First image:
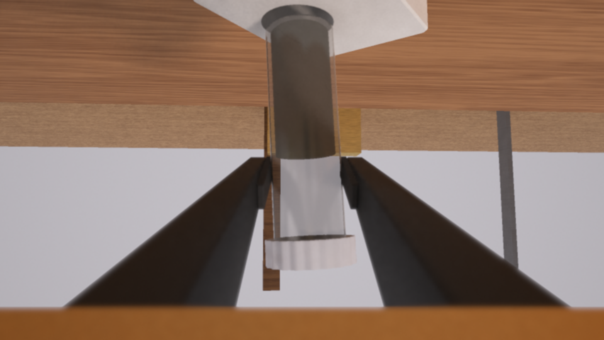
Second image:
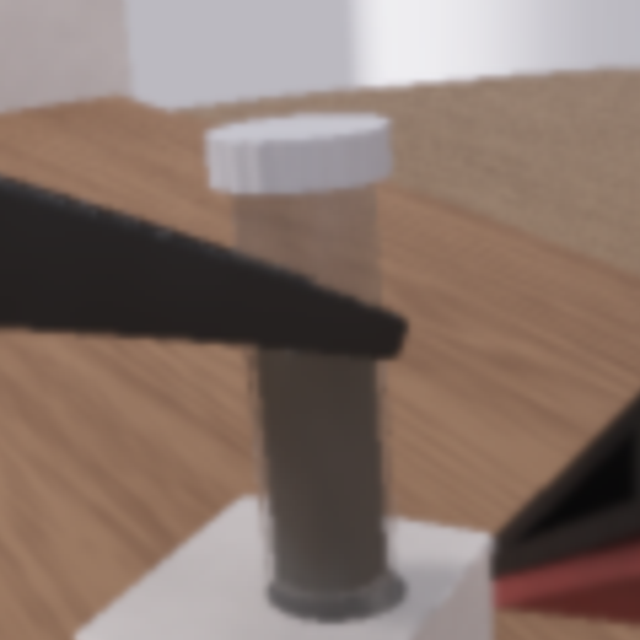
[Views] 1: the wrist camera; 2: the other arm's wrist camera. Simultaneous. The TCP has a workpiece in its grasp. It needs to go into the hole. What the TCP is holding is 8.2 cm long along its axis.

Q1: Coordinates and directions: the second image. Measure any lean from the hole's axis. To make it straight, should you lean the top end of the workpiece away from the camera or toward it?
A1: toward

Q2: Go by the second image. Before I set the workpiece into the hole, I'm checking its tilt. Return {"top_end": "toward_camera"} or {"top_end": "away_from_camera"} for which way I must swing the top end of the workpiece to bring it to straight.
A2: {"top_end": "toward_camera"}

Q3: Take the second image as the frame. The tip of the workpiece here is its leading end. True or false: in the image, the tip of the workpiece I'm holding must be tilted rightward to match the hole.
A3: False

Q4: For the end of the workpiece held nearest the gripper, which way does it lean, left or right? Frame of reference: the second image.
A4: left
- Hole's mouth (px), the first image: (297, 23)
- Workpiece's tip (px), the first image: (299, 29)
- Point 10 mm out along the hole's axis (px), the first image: (297, 50)
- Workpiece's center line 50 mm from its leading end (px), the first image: (306, 168)
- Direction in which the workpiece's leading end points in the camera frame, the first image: [-0.05, -0.99, 0.11]
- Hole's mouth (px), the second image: (336, 589)
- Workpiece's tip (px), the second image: (331, 576)
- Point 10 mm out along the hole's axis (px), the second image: (334, 540)
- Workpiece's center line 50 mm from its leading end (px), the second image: (312, 311)
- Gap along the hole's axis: 2.7 mm
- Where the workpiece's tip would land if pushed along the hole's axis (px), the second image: (332, 589)
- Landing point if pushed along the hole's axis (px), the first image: (299, 22)
